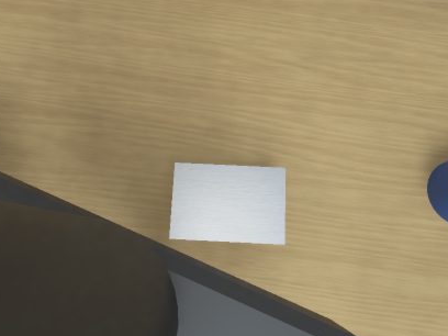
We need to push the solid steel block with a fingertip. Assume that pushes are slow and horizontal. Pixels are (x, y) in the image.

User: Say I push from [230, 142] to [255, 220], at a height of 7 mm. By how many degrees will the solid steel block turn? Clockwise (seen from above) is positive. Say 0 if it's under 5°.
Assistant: 45
